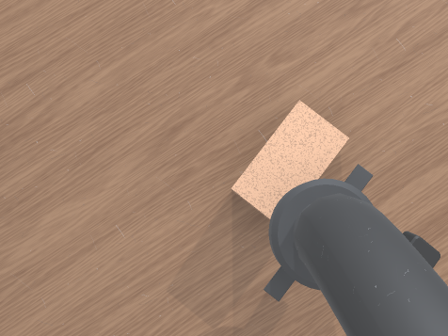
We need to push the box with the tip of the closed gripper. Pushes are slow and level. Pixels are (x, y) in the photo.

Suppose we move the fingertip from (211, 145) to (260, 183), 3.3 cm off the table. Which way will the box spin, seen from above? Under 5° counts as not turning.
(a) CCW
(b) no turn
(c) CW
a
